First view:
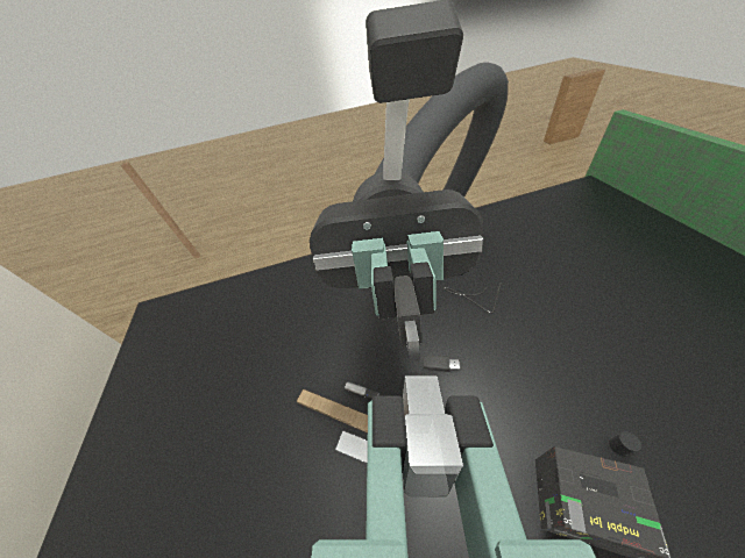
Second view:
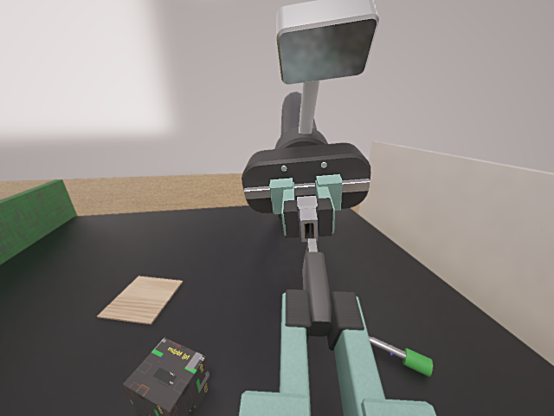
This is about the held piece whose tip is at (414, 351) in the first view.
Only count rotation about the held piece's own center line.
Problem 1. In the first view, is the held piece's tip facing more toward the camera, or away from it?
toward
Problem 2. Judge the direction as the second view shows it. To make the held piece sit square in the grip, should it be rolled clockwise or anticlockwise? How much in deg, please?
0°
